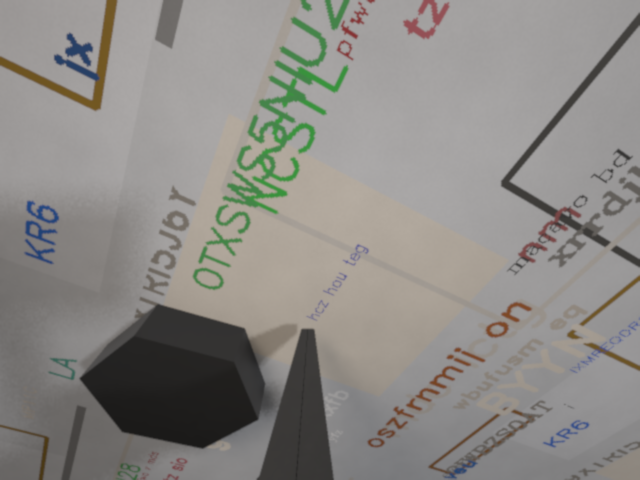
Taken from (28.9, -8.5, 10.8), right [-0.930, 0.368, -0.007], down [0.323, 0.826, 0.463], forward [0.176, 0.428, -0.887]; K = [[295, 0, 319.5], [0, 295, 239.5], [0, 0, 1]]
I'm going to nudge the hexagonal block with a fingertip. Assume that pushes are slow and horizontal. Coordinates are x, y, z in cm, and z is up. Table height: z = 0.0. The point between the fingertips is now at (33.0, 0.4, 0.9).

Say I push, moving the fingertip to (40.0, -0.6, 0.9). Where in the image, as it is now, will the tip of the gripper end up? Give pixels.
(165, 356)

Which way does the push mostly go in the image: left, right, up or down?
left

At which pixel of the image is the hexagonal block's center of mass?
(182, 381)

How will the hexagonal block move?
It slides, and turns counterclockwise by about 25° (seen from above).
